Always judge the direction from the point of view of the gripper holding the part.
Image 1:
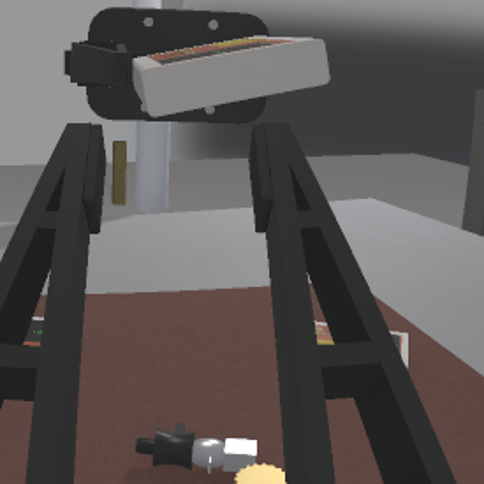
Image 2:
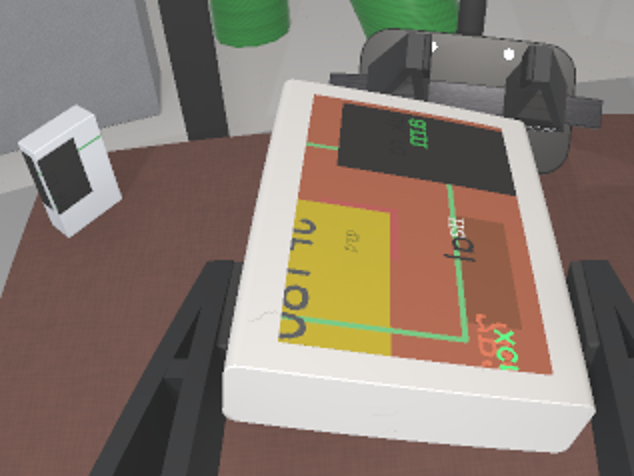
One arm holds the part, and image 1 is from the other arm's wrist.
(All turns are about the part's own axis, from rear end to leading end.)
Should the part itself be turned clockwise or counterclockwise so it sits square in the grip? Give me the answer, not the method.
counterclockwise

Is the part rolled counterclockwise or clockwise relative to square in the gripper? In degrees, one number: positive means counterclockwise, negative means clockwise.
-13
